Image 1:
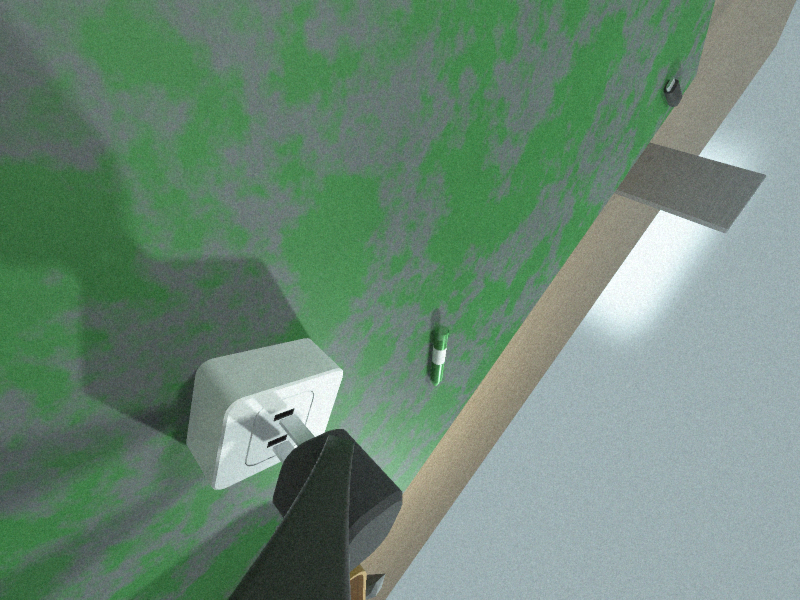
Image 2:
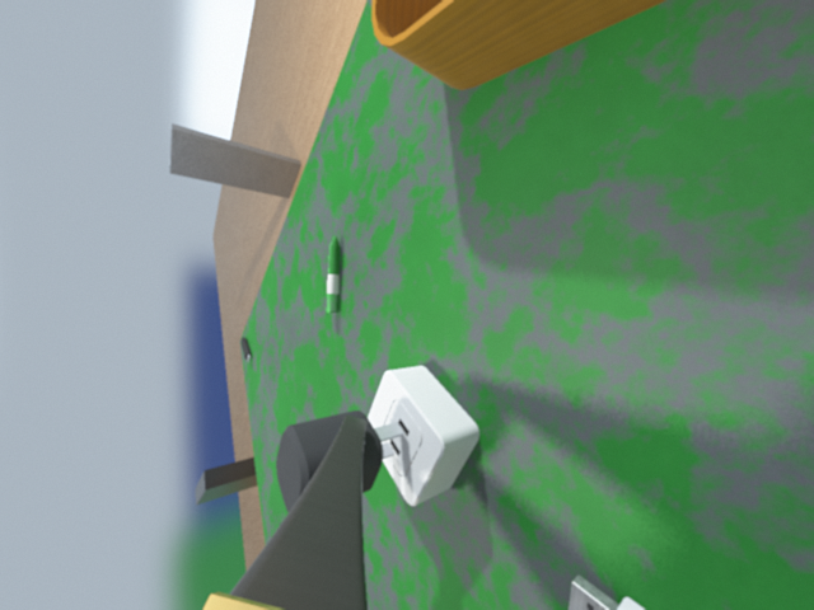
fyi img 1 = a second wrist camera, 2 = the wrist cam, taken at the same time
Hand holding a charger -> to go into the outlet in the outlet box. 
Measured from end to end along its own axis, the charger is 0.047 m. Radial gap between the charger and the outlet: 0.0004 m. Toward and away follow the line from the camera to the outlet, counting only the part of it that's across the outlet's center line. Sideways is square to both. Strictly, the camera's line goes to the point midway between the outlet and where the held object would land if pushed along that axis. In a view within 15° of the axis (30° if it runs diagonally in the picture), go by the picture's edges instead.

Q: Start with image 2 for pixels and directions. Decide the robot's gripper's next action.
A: It's lined up and straight, so push it straight in.
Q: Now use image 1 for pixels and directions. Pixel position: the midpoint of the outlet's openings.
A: (280, 428)
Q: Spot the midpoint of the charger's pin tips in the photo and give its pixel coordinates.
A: (283, 431)
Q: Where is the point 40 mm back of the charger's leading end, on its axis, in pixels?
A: (354, 520)
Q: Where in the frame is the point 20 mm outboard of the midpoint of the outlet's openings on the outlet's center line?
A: (313, 468)
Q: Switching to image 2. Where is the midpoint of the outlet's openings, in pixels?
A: (399, 437)
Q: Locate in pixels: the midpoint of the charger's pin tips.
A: (395, 438)
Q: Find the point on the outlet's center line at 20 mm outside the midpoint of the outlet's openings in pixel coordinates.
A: (359, 449)
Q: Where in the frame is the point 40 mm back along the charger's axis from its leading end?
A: (307, 466)
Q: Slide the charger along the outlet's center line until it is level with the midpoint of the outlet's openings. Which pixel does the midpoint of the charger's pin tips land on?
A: (399, 437)
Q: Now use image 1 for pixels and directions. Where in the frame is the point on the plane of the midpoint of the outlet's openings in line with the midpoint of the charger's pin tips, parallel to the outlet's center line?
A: (280, 428)
